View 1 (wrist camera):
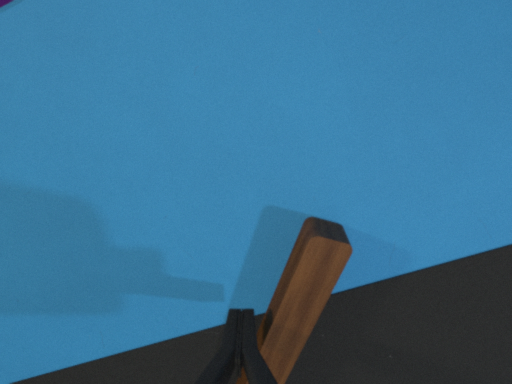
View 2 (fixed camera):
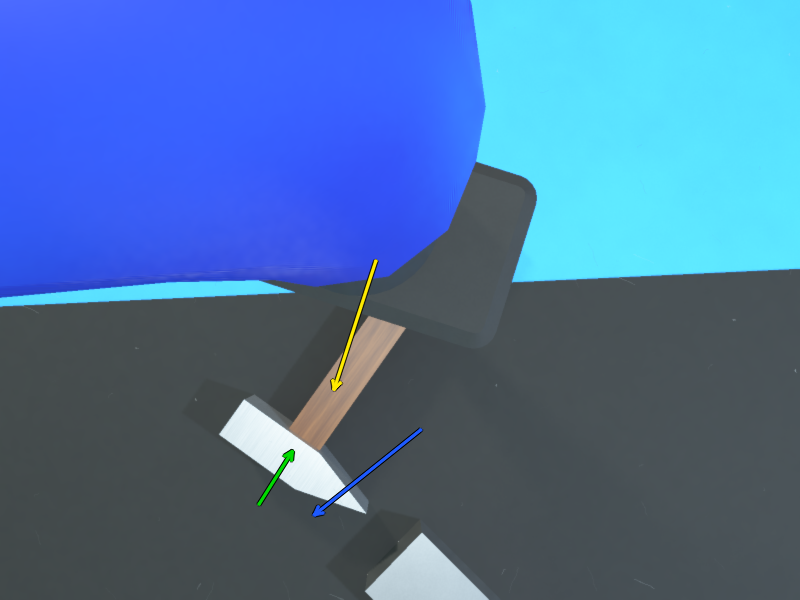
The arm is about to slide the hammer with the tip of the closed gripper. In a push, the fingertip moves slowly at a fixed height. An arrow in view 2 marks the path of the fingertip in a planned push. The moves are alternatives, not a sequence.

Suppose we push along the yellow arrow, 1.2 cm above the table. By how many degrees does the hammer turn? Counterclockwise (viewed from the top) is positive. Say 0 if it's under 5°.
-18

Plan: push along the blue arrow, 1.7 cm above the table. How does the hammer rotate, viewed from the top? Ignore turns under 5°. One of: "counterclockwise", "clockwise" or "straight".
clockwise
